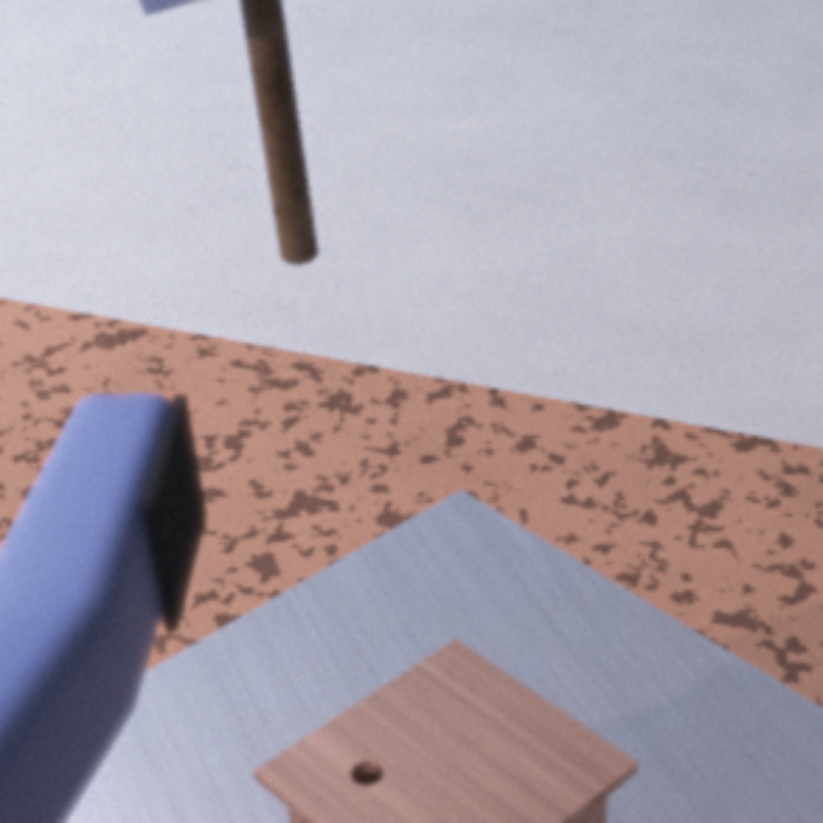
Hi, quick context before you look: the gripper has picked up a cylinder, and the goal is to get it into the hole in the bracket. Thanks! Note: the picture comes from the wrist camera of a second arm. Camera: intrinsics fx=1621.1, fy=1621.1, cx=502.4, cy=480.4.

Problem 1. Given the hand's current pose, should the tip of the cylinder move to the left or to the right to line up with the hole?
Right

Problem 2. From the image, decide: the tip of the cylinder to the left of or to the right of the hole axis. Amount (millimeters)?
Left, 4.4 mm

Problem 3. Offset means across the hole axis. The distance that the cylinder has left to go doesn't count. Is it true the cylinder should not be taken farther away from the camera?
Yes

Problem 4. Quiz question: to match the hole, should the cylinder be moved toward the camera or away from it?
Toward it

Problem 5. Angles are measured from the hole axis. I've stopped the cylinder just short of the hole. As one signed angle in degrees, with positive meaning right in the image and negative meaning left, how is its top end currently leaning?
-4.5°

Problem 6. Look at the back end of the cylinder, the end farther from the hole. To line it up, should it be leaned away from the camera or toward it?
Toward it

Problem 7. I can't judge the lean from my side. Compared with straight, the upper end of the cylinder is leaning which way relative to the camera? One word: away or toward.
away
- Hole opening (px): (366, 773)
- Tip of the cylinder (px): (300, 259)
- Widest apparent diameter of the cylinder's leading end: 29 px
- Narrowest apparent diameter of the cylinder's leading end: 12 px
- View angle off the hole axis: 43.9 deg
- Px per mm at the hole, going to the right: 7.5
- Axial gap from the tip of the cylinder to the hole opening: 76.9 mm
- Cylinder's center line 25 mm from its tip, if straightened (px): (285, 30)
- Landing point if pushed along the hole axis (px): (333, 770)
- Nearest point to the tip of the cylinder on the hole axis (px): (342, 262)
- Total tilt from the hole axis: 6.1 deg
